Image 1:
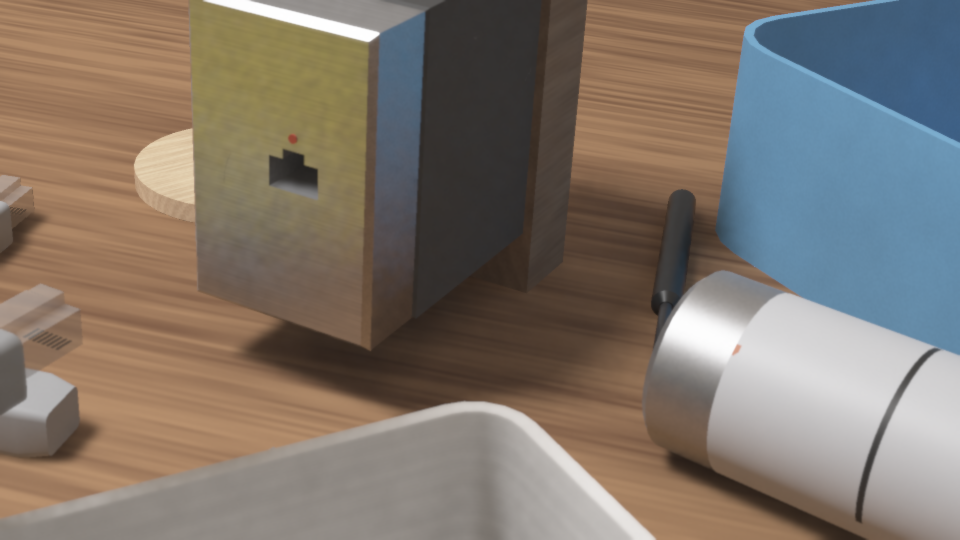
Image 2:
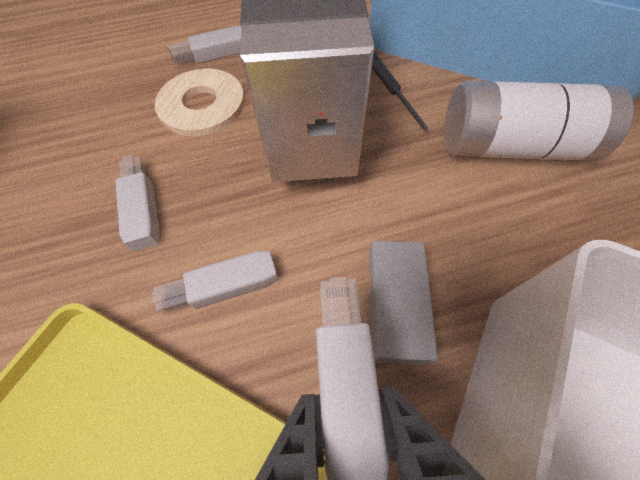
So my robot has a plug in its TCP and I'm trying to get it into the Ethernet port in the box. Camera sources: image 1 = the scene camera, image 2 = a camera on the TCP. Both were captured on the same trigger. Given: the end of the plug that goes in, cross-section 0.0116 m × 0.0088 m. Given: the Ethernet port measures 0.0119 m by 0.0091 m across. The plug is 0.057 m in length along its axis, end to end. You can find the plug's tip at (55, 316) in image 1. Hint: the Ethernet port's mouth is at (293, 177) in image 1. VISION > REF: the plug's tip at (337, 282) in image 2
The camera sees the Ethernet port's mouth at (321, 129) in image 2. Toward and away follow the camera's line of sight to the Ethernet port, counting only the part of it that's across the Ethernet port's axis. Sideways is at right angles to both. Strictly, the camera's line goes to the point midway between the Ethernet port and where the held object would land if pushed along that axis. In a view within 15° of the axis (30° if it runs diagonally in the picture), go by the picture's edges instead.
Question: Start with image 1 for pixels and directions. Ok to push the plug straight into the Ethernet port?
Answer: Yes. It's lined up and straight, so slide it straight in.
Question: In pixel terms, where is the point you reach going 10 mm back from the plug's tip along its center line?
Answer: (12, 341)
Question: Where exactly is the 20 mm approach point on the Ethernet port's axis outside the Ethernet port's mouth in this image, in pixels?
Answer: (233, 212)
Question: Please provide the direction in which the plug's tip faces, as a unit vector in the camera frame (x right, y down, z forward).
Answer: [0.48, -0.38, 0.79]
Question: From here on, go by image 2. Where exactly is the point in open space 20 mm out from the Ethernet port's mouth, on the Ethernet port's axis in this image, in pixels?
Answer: (325, 166)
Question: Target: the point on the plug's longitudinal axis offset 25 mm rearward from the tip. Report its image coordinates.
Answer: (345, 362)
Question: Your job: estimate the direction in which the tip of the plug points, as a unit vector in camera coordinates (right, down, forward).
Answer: [-0.07, -0.89, 0.45]
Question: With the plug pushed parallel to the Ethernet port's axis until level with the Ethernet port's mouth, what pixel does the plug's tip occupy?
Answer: (321, 129)
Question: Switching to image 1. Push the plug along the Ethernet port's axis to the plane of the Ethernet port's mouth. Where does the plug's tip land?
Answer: (293, 177)
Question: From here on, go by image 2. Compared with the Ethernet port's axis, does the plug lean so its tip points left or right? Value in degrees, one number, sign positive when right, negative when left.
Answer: 0.0
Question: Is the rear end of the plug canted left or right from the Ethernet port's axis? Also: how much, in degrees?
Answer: 0.0 degrees
